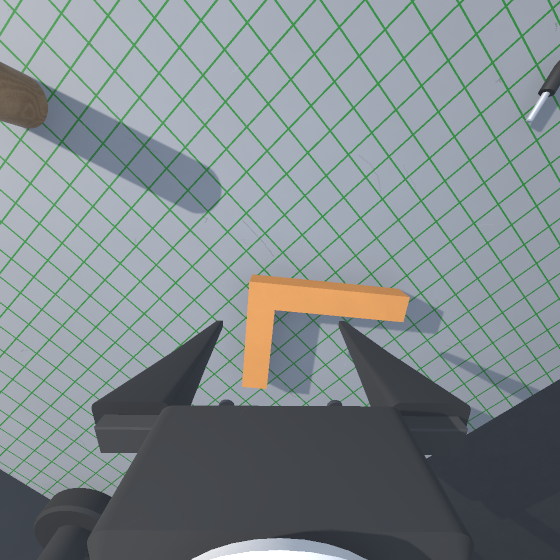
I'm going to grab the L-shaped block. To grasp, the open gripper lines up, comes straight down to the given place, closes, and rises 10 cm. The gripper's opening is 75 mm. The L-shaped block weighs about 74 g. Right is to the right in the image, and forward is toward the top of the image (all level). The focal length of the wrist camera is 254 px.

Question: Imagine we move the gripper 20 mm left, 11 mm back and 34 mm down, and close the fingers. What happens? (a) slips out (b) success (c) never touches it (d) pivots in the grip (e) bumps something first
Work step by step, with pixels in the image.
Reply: Open fingertips: (207, 316) and (302, 316)
Their height above the table: 17 mm
Way in: clear.
The fingers overlap it by 3 mm from their tips.
Width at the pads: 20 mm
Once gripped, the pads press on it about 5° from head-on.
Weight: about 74 g
Center of mass: (299, 315), 31 mm horizontally from the middle of where it's gripped
The pads can hold that.
Answer: b
